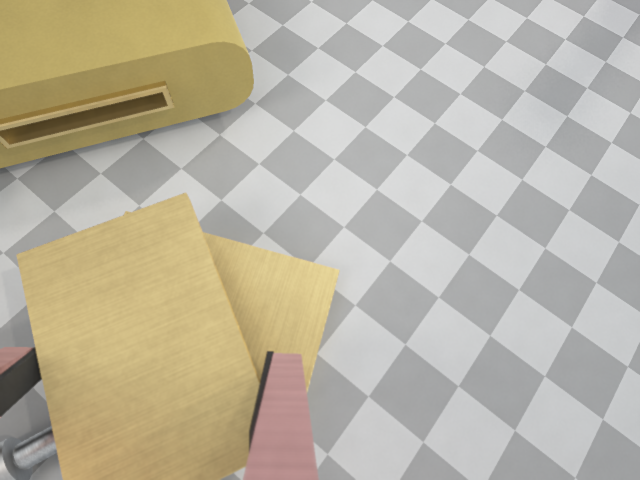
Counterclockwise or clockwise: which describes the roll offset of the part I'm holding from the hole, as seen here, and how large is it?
Counterclockwise, 2°.
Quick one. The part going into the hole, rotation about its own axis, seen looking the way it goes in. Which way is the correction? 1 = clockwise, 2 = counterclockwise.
1
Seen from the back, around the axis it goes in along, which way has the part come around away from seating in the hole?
Counterclockwise
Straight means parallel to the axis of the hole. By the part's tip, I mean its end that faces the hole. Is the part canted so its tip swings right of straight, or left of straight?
Left
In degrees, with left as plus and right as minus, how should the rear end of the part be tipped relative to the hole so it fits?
+4°
